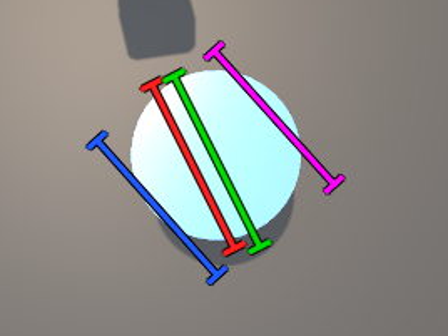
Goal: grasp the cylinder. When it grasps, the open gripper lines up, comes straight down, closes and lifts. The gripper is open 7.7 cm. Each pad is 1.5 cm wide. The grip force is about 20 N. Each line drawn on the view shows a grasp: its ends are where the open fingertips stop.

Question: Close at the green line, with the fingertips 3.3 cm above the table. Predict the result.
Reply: It's held firmly, and lifts cleanly.
